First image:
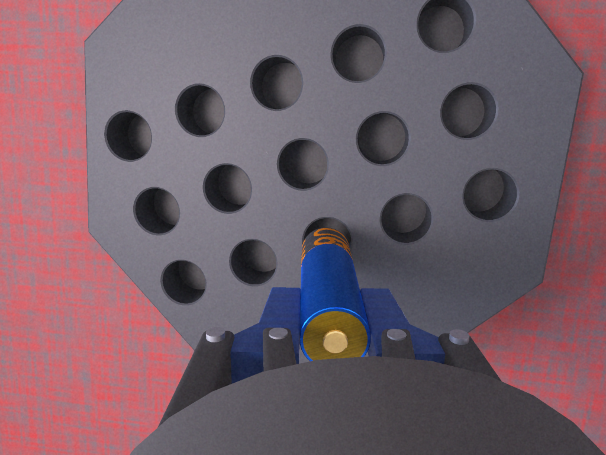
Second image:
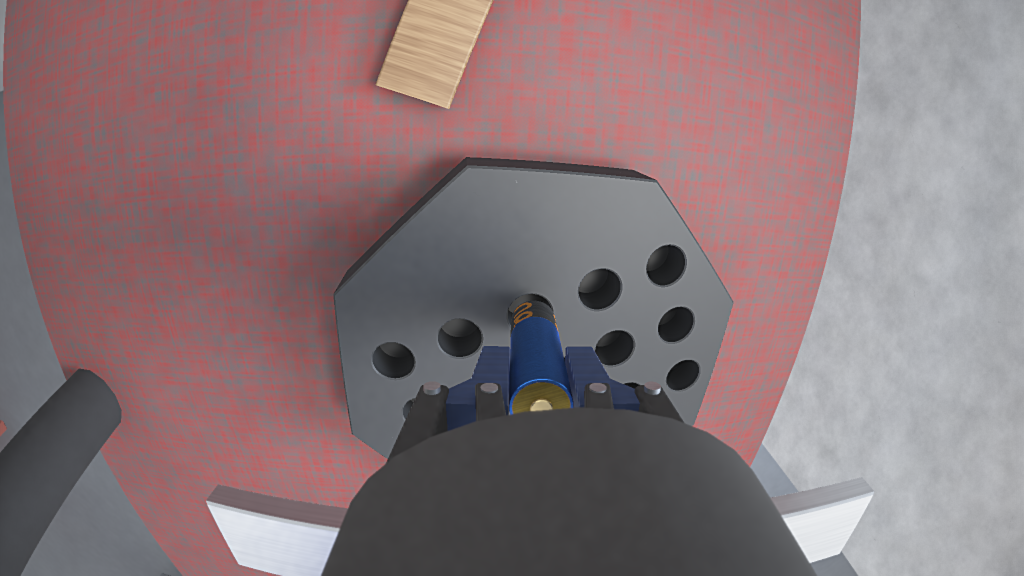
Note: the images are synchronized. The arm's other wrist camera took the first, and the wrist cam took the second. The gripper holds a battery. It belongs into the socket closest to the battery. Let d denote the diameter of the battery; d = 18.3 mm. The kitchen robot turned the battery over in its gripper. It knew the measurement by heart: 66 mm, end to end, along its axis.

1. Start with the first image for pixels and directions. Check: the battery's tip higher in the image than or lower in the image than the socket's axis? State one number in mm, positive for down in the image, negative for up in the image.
1.2

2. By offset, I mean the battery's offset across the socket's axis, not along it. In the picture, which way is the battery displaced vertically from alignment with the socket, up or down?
Down

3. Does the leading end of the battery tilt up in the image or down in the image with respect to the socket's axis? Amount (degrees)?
Up, 5.8°

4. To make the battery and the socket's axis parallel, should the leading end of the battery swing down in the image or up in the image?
Down

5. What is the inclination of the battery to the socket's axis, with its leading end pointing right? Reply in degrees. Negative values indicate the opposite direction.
-7.1

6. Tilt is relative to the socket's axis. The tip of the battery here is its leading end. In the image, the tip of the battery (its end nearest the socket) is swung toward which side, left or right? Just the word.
left
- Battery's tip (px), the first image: (325, 249)
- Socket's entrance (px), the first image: (327, 241)
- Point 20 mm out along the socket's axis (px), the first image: (322, 255)
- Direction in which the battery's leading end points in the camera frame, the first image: [0.01, -0.31, 0.95]
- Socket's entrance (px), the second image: (530, 314)
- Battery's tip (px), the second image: (533, 321)
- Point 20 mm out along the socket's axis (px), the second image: (537, 338)
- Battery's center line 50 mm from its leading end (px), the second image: (538, 381)
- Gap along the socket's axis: 7.9 mm
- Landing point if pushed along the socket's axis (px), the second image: (530, 312)
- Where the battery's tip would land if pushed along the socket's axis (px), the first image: (327, 244)
